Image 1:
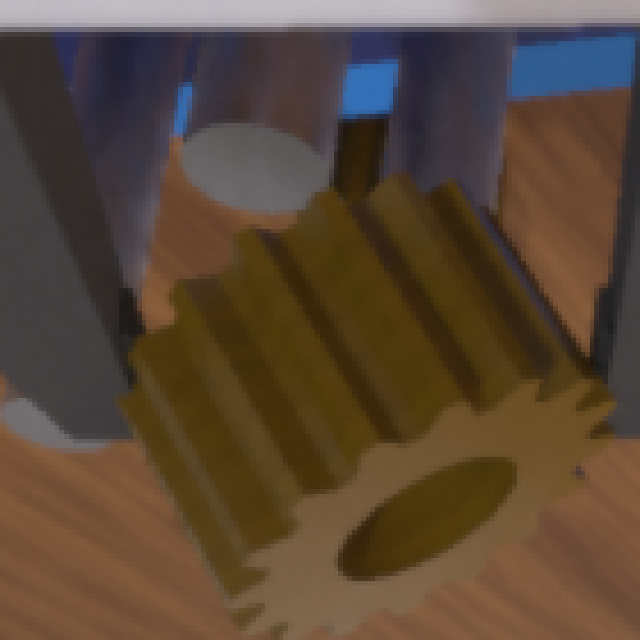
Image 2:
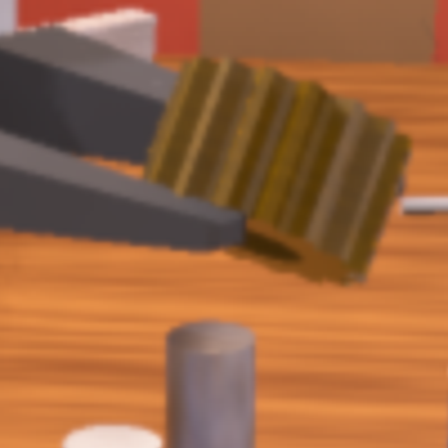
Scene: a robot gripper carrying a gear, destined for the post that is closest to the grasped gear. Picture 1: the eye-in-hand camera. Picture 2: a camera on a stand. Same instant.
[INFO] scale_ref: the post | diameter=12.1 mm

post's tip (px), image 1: (255, 170)
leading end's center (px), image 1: (310, 322)
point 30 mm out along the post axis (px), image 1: (196, 510)
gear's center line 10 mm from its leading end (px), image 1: (369, 422)
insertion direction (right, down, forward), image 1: [0.11, -0.93, 0.35]
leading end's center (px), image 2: (249, 240)
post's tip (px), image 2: (211, 336)
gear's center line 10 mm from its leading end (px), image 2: (274, 171)
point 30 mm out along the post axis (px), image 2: (213, 120)
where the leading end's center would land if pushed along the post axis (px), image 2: (247, 327)
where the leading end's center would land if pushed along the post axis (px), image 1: (330, 190)
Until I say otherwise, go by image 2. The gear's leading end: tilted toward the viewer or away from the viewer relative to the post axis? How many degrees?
toward, 29.9 deg
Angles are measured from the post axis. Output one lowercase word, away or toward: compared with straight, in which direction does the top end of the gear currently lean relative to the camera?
away
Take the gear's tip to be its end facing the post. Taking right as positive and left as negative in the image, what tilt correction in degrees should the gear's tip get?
19.1°
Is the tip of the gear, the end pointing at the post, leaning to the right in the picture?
No
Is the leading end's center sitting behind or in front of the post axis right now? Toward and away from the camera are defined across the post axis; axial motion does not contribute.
behind
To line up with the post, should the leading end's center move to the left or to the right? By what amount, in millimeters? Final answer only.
left, 4.9 mm
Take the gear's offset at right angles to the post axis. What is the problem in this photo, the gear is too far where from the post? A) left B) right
B
